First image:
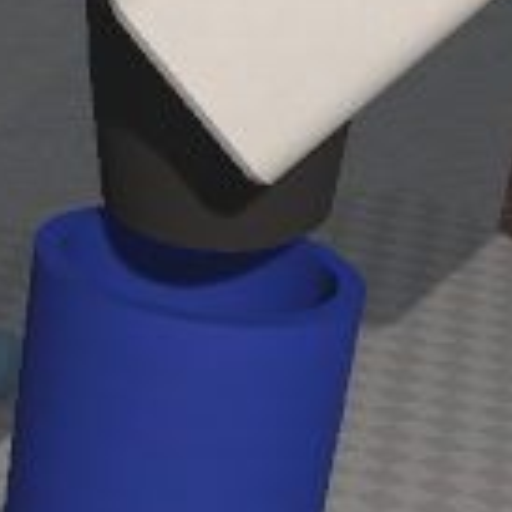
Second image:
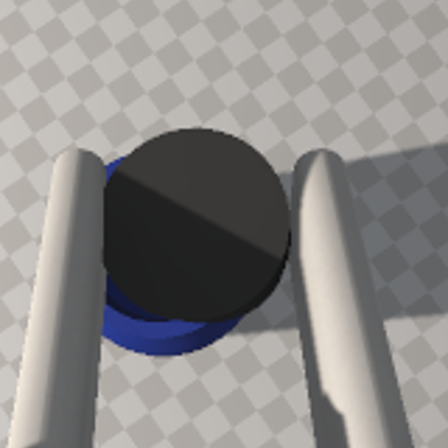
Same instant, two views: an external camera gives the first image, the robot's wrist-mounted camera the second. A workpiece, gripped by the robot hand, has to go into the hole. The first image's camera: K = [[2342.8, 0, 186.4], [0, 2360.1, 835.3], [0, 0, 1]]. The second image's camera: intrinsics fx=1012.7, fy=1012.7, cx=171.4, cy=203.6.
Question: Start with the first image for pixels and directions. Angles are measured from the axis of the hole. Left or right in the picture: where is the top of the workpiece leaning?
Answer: Left

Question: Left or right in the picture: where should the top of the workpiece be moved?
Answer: Right

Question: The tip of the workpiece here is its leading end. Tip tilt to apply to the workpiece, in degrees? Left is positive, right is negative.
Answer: +5°

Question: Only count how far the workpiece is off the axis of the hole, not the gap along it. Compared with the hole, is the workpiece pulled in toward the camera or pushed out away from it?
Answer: Pushed out

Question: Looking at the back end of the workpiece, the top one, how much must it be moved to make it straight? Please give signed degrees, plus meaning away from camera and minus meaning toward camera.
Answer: +10°

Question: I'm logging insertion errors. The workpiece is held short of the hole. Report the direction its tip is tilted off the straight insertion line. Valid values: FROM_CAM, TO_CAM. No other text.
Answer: FROM_CAM
